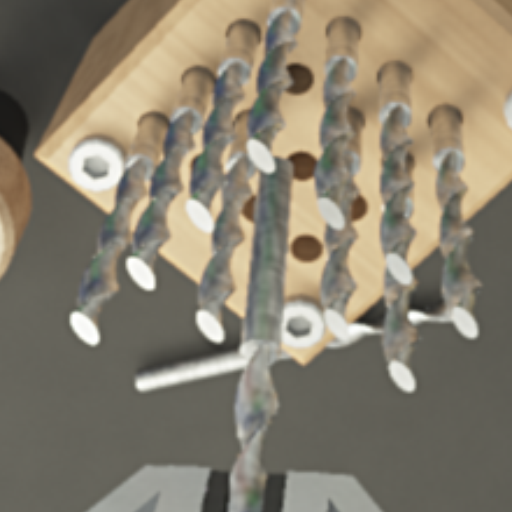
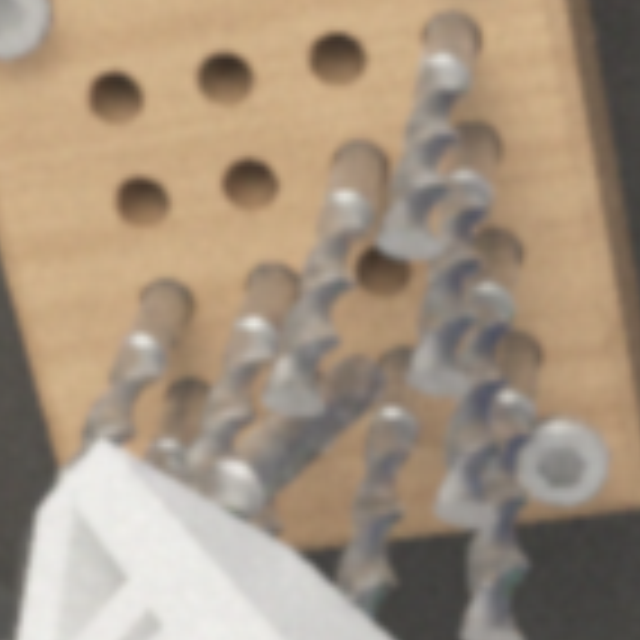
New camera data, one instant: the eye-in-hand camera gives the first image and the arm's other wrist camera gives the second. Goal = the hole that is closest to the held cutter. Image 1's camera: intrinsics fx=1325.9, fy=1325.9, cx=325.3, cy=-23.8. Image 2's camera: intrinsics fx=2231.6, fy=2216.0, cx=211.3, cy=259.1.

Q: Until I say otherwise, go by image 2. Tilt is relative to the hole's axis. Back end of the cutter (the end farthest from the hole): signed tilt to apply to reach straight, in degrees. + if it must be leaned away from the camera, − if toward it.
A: 6°
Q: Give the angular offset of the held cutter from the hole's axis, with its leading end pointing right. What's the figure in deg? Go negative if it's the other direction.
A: 14
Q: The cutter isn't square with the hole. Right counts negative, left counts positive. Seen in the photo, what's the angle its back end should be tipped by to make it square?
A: -14°
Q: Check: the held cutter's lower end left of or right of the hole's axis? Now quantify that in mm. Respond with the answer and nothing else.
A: 0.2 mm right
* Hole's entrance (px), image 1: (296, 79)
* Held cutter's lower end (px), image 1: (276, 166)
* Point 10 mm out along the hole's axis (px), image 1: (290, 121)
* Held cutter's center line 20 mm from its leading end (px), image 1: (262, 333)
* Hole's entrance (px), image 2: (382, 270)
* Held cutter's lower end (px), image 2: (361, 379)
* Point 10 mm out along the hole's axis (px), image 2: (369, 328)
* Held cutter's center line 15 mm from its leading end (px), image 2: (277, 452)
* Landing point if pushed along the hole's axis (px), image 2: (388, 261)
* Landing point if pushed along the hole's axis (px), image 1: (289, 80)
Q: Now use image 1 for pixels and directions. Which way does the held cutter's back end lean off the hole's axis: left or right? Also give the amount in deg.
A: 3° right
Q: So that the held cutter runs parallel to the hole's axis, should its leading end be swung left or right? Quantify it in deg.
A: 3° right
